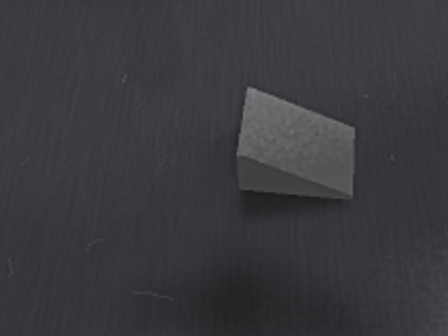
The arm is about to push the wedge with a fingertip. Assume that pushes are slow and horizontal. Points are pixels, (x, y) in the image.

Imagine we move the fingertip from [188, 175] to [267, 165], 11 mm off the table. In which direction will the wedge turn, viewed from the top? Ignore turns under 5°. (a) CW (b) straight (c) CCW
c
